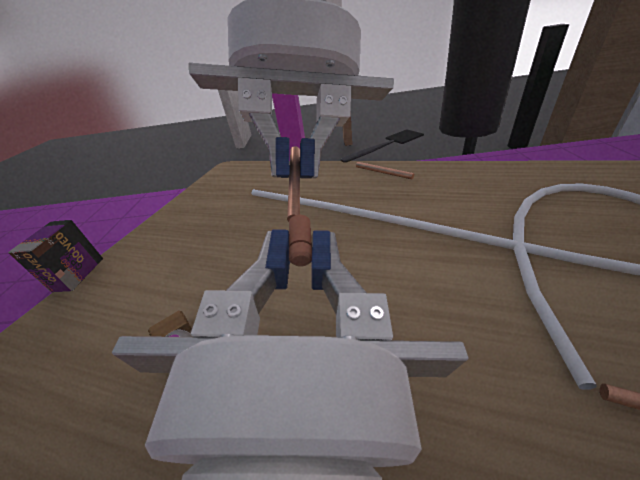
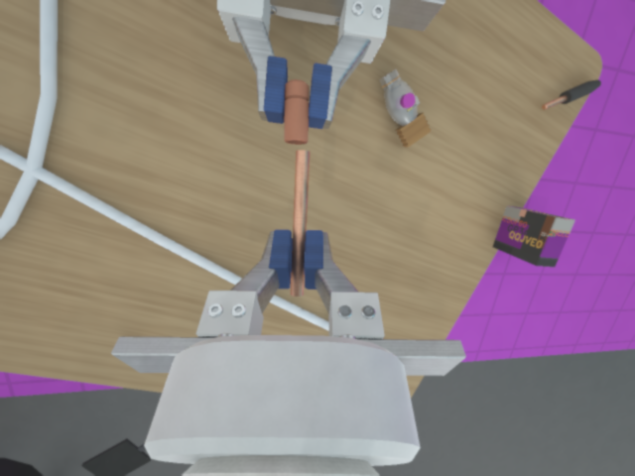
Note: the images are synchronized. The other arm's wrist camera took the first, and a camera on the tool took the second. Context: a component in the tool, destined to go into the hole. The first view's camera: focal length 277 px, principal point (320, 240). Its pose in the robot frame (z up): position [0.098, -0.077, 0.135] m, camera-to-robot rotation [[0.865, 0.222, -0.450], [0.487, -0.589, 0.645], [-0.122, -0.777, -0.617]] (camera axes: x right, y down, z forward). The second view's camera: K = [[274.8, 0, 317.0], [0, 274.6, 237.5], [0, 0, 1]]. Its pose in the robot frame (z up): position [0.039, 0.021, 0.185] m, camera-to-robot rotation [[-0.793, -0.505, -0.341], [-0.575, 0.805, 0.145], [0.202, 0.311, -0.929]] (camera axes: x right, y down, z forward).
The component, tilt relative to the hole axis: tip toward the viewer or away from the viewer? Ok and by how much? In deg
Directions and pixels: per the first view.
toward, 1°
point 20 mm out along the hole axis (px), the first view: (298, 195)
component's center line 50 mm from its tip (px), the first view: (294, 164)
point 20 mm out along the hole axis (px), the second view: (295, 189)

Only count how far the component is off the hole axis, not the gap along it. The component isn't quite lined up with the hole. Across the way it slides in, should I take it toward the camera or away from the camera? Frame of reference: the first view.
toward

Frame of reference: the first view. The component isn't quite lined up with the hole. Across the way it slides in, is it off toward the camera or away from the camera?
away
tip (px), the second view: (302, 151)
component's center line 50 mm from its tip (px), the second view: (298, 261)
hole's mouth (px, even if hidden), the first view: (299, 221)
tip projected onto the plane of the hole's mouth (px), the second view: (303, 143)
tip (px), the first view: (293, 219)
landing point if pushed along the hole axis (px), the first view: (293, 224)
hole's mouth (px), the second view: (296, 142)
